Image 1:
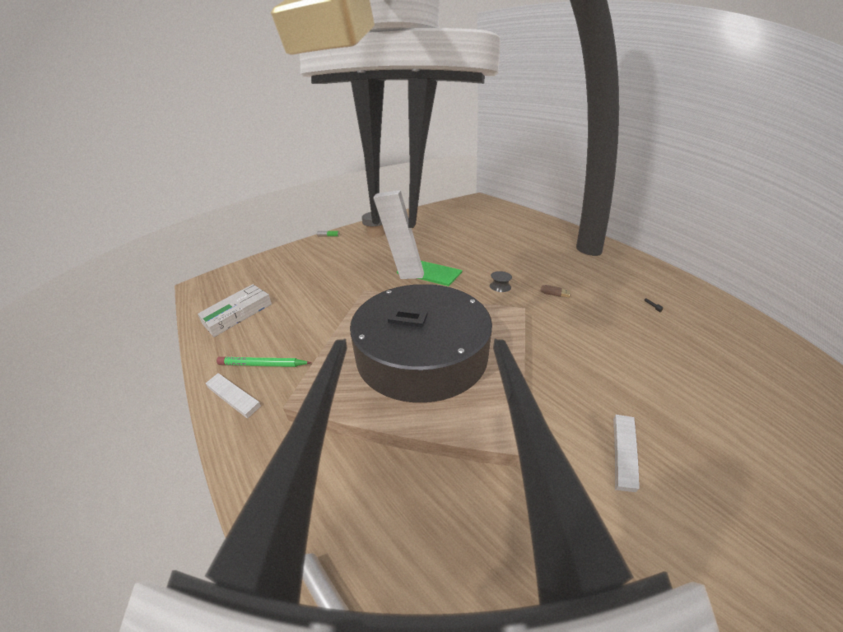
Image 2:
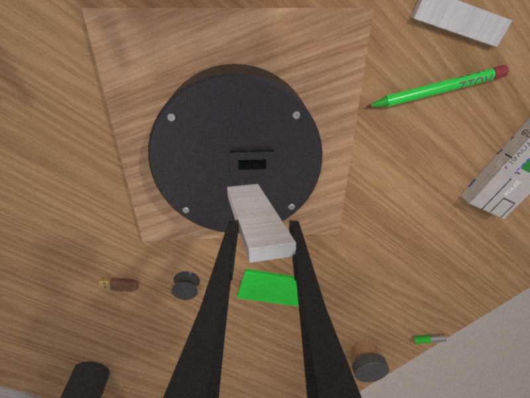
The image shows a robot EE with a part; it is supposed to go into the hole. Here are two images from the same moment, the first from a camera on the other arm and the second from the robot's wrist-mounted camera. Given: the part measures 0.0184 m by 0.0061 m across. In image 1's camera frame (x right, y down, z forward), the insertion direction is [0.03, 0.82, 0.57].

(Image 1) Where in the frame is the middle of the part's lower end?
[412, 276]
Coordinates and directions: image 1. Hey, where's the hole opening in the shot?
[407, 315]
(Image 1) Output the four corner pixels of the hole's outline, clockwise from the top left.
[398, 311], [419, 314], [417, 319], [395, 316]
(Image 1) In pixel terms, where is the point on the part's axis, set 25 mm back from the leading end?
[404, 250]
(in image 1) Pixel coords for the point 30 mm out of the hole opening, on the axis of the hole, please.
[406, 285]
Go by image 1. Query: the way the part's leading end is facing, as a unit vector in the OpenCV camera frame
[0.22, 0.71, 0.66]
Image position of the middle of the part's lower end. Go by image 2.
[242, 190]
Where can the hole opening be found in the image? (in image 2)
[252, 164]
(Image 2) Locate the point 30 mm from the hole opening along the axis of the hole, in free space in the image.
[253, 185]
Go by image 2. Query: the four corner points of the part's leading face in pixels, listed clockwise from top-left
[227, 186], [257, 183], [258, 193], [227, 196]
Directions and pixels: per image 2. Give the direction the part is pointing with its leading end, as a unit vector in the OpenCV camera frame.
[-0.22, -0.35, 0.91]
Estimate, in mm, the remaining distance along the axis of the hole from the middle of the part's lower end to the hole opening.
40.4 mm
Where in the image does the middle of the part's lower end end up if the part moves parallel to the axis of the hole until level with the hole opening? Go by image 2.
[242, 161]
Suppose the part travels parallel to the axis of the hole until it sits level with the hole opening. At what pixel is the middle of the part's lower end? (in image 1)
[414, 317]
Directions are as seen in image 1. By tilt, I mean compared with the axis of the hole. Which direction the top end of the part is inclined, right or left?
It is inclined to the left.
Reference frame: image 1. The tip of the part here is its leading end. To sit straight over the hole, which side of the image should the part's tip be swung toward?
Left
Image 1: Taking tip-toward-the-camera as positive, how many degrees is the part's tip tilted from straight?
-7 degrees
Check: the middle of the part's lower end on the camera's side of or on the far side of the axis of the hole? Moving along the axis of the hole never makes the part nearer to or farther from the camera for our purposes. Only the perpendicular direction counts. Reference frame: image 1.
Camera's side
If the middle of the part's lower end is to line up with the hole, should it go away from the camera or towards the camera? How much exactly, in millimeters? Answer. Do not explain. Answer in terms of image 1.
4.4 mm away
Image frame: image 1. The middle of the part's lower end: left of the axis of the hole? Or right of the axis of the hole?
Right
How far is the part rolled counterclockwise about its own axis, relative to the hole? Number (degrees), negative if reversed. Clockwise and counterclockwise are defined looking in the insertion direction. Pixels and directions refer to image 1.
0
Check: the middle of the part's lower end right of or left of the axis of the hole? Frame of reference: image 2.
Left
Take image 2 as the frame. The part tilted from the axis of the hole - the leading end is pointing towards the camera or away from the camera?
Away
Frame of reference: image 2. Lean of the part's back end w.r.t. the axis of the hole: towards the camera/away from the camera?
Towards
